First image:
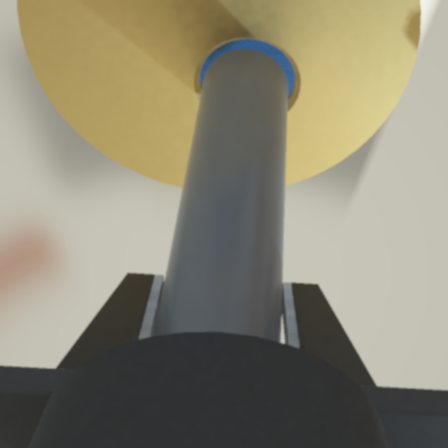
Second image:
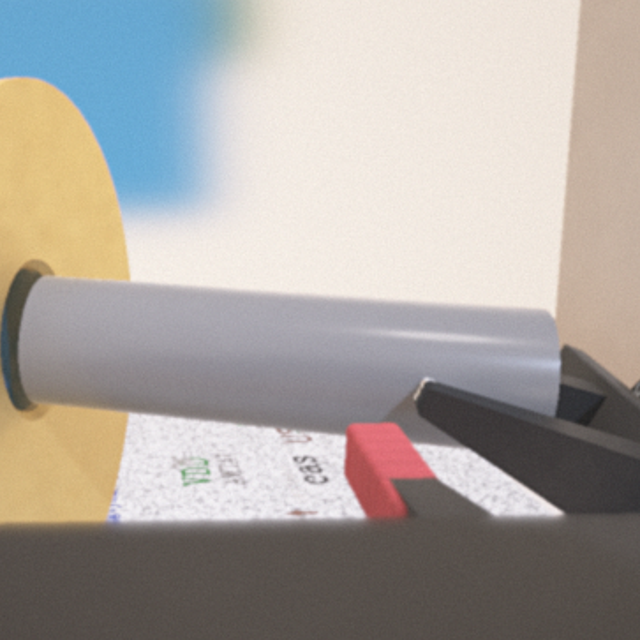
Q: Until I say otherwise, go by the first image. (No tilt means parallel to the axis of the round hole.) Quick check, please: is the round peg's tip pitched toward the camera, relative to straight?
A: No

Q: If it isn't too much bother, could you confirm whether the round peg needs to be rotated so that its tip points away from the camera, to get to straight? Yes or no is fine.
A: No

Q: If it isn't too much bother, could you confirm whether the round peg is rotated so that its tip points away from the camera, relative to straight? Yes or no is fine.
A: Yes

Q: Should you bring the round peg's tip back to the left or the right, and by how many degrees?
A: The left, 2°

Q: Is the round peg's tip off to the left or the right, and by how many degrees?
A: The right, 2°

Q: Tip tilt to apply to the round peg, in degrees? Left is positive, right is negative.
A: +2°
